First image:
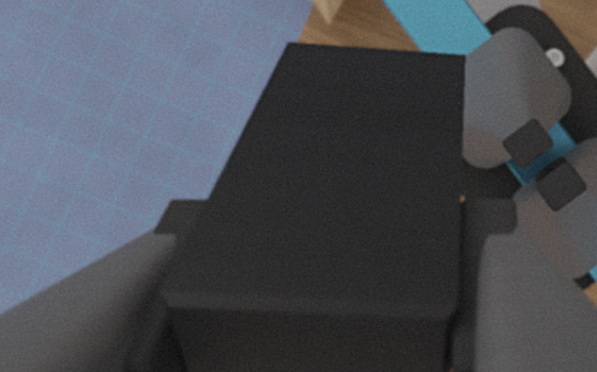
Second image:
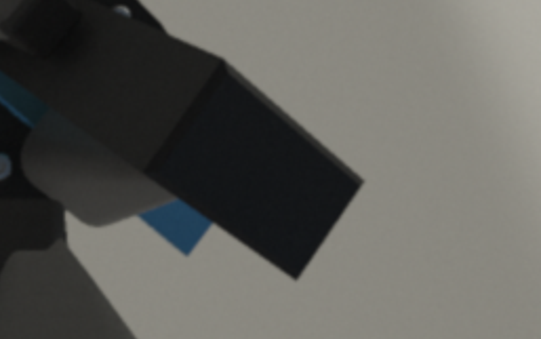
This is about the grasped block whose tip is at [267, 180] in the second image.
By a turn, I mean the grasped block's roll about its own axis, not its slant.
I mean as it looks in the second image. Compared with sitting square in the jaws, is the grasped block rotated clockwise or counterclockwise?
Counterclockwise
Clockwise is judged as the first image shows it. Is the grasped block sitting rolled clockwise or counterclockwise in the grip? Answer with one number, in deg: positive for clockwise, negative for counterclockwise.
+5
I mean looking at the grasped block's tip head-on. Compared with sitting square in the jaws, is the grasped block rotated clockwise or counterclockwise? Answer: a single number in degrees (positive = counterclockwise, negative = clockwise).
+5
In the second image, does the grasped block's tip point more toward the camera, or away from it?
Toward
